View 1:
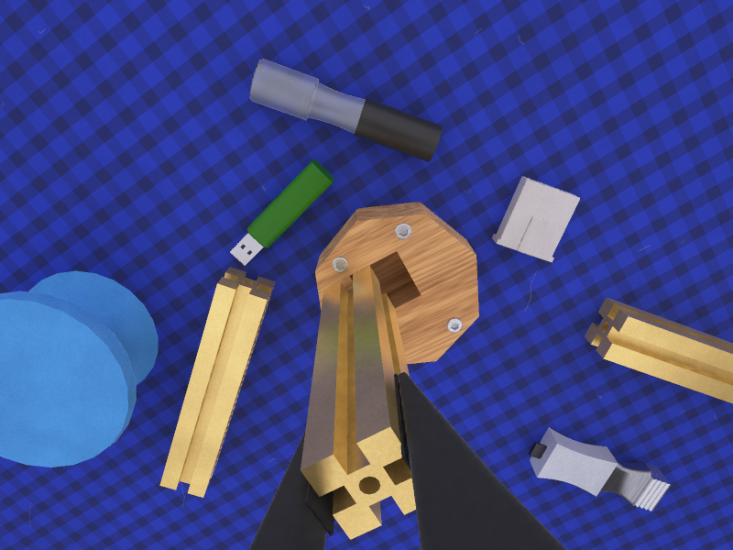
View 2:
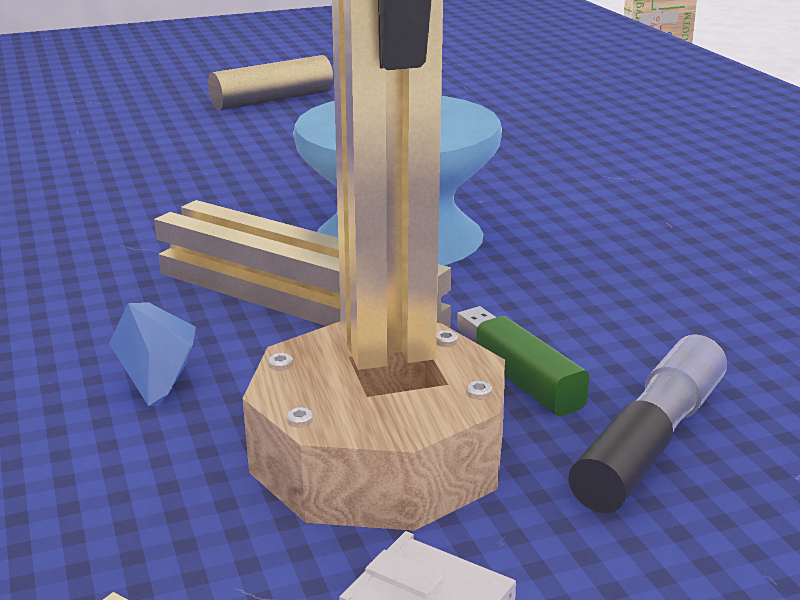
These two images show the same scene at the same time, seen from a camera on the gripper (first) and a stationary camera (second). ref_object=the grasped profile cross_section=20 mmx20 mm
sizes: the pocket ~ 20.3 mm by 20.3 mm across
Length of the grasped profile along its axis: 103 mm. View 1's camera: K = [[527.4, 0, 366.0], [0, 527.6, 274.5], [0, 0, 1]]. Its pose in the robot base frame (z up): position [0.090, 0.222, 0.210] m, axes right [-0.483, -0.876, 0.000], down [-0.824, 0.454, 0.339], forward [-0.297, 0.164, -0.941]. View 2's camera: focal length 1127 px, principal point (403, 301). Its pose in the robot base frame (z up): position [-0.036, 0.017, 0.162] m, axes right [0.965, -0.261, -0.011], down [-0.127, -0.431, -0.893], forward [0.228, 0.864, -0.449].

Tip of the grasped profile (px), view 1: (359, 299)
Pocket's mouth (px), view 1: (385, 285)
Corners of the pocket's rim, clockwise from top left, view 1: (349, 275), (396, 251), (421, 295), (374, 318)
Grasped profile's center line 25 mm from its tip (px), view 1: (360, 325)
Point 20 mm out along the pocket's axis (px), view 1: (387, 306)
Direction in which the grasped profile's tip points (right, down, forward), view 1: [-0.03, -0.32, 0.95]
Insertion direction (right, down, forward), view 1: [0.00, -0.34, 0.94]
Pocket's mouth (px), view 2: (397, 370)
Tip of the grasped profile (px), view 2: (387, 344)
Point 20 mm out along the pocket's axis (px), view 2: (396, 298)
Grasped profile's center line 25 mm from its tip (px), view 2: (387, 256)
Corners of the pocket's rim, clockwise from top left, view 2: (348, 356), (425, 345), (448, 384), (366, 397)
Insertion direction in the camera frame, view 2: [0.01, 0.89, 0.45]
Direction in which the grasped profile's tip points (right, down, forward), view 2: [0.00, 0.88, 0.48]
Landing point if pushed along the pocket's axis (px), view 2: (387, 349)
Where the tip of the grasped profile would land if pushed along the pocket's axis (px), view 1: (359, 297)
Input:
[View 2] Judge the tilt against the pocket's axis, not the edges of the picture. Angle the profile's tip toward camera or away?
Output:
toward
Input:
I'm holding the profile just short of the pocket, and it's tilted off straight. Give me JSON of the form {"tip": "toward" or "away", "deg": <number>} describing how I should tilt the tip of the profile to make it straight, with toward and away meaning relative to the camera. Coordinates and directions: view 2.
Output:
{"tip": "toward", "deg": 2}
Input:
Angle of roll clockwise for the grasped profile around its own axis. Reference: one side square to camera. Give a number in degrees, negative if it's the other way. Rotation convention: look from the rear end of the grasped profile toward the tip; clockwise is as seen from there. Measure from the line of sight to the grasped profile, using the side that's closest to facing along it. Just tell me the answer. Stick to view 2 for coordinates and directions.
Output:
-14
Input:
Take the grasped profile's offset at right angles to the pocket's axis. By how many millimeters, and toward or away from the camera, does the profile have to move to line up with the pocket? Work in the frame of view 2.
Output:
11.0 mm toward the camera.
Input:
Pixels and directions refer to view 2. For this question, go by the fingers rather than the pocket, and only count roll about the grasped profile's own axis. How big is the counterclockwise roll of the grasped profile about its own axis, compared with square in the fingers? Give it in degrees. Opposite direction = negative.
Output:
-1
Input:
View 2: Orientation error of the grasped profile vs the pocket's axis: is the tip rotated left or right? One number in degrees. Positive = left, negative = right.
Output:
+1
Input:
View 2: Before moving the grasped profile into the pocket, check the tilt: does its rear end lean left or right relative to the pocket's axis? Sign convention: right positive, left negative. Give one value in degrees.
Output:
+1
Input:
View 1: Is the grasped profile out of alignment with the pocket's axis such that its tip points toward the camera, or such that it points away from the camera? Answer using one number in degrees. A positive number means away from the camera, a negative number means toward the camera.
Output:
+1
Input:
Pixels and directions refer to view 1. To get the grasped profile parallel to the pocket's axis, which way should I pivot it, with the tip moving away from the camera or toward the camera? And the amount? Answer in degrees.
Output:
1° toward
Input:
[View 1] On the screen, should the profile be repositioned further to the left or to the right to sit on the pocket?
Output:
It should be repositioned further to the right.
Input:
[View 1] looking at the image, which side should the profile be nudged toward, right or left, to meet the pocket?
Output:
right
